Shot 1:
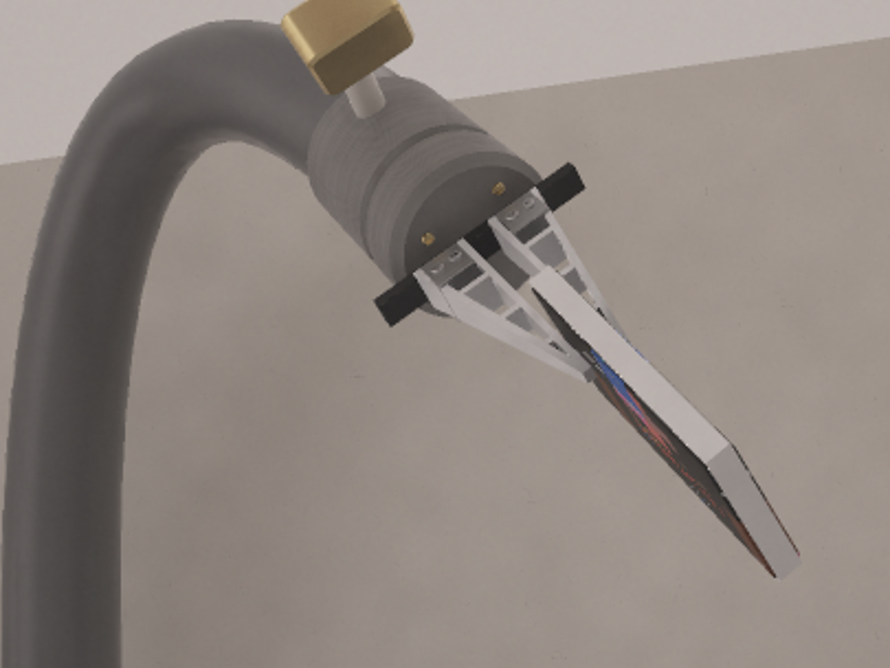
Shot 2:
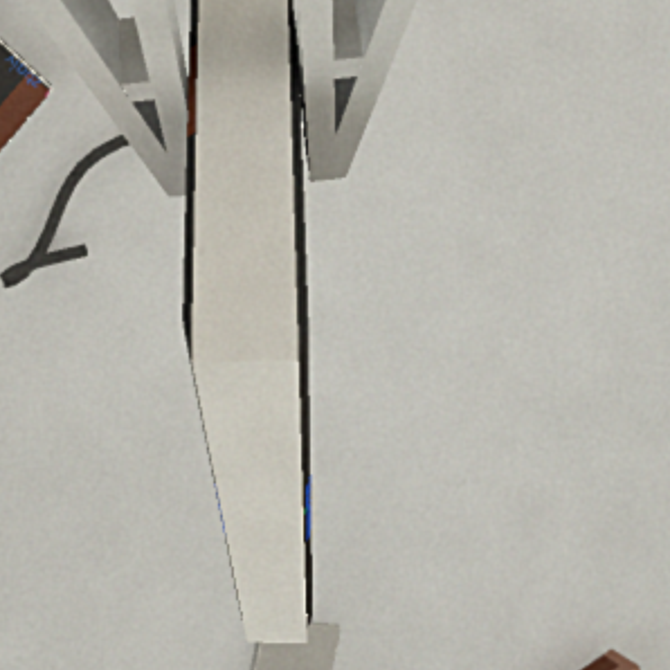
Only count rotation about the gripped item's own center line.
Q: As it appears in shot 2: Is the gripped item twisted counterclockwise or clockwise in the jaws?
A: Clockwise
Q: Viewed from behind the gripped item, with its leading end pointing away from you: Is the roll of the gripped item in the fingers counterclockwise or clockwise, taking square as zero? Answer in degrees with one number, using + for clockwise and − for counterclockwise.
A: 5
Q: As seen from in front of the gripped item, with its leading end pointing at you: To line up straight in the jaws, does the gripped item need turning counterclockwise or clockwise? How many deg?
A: Clockwise, 5°
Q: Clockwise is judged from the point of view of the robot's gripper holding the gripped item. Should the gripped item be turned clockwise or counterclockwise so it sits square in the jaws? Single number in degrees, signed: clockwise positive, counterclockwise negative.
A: -5
